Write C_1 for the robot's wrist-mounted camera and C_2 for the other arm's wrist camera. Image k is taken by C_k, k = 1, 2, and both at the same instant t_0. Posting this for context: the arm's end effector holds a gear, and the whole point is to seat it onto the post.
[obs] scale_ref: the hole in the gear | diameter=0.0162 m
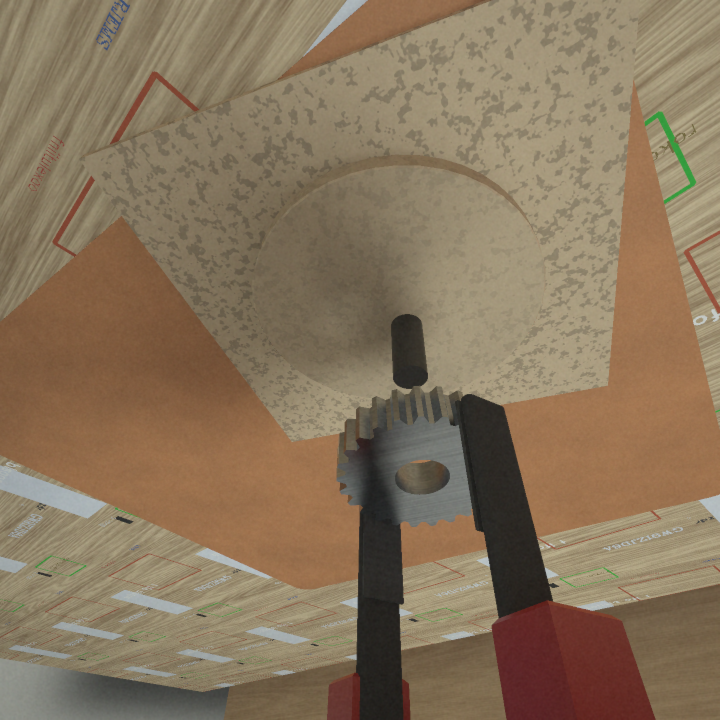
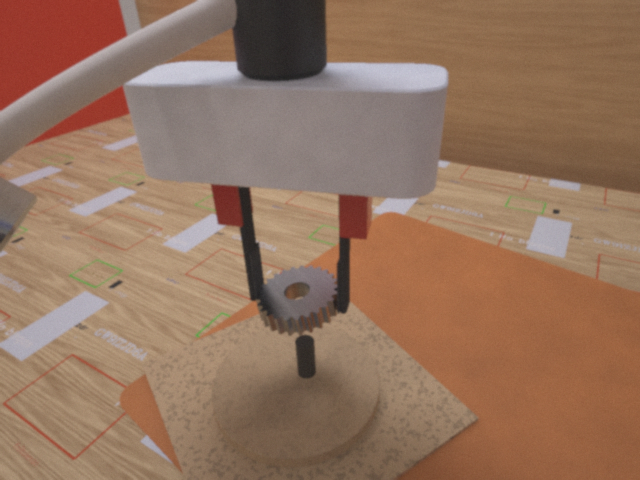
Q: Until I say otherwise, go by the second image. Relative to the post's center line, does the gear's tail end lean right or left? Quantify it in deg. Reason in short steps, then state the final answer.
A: Leading end at (300,305)
10 mm back along its center line: (297,293)
If it were straight, that would be at (299,292)
The difference has a component of 2.3 px left
At about 1.66 px/mm, that's 2.3 / 1.66 = 1.4 mm
Its tail end leans asin(1.4 / 10) = 8° that way, so its leading end points right
So: left, 8°
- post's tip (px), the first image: (410,377)
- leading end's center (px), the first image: (418,446)
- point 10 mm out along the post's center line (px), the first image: (412,398)
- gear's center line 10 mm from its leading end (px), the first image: (421,471)
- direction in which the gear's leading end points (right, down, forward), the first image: [0.00, -0.61, 0.79]
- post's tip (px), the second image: (304,341)
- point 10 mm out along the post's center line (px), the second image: (303,330)
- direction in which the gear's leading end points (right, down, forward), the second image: [0.17, 0.83, 0.53]
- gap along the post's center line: 30.0 mm
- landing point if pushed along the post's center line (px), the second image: (303,341)
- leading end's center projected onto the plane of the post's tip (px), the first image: (412,376)

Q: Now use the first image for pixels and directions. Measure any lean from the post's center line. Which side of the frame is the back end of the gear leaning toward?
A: Right

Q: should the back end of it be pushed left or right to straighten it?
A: left
